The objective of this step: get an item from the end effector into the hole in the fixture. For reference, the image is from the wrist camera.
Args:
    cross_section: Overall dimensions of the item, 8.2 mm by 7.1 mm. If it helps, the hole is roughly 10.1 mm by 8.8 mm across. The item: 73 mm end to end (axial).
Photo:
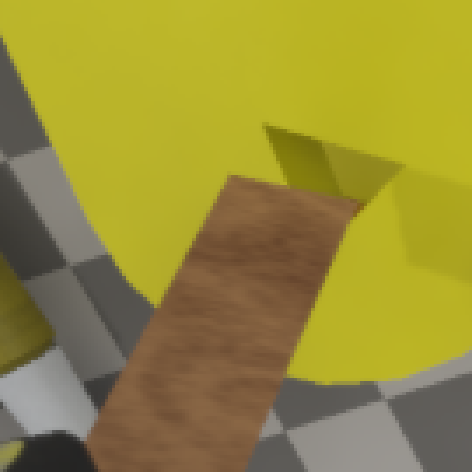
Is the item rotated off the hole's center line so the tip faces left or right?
Left
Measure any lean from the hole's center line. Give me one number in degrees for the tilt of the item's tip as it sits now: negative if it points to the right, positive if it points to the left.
+5°
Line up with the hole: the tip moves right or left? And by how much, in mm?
0.0 mm
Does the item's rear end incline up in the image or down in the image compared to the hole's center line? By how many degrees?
Down, 10°
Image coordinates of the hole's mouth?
(328, 181)
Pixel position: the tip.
(292, 216)
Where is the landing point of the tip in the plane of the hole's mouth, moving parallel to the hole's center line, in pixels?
(328, 184)
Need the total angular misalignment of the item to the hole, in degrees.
11°
